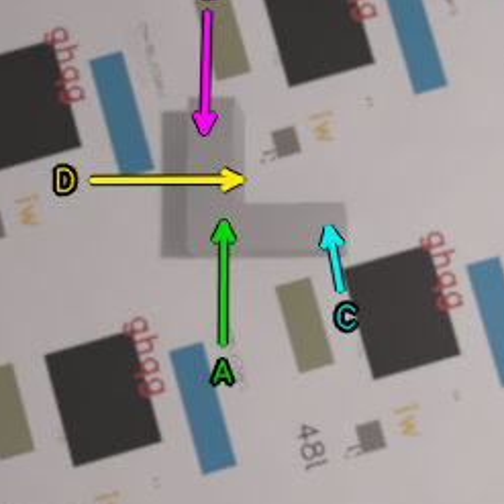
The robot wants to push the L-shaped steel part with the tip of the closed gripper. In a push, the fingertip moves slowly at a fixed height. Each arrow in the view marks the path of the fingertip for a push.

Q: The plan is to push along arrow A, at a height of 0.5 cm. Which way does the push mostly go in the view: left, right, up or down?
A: up

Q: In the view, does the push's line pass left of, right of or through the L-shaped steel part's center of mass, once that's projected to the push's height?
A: Left of it

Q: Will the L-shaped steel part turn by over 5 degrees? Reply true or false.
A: true
